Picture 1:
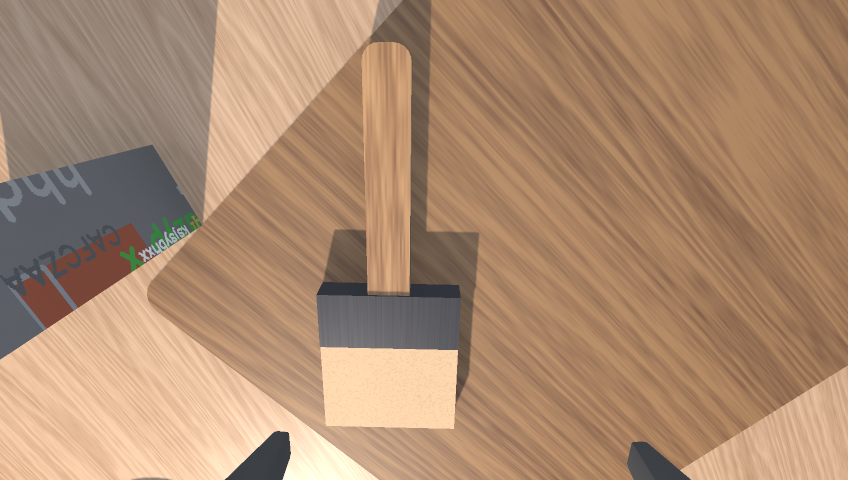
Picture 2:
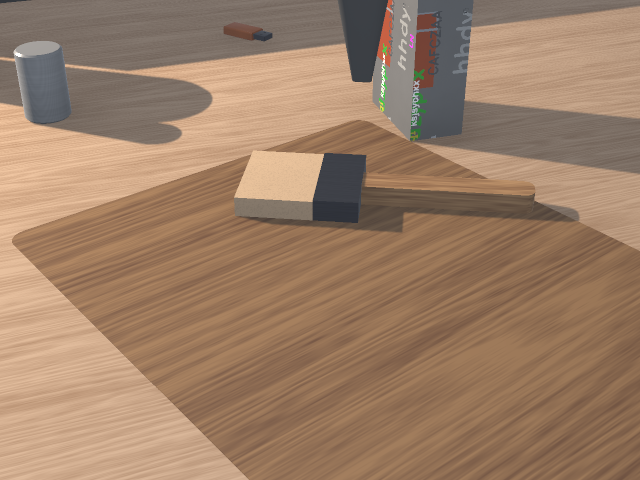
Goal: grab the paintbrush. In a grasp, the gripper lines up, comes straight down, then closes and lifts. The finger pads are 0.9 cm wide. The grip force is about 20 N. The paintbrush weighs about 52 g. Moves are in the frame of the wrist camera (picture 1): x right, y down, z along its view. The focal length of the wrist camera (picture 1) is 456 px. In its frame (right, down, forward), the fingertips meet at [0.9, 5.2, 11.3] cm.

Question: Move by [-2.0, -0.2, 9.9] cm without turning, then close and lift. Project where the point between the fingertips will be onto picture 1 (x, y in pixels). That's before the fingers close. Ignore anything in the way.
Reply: [400, 346]

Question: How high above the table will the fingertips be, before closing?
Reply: 0.6 cm

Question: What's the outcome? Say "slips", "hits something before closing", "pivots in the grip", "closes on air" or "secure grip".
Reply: secure grip
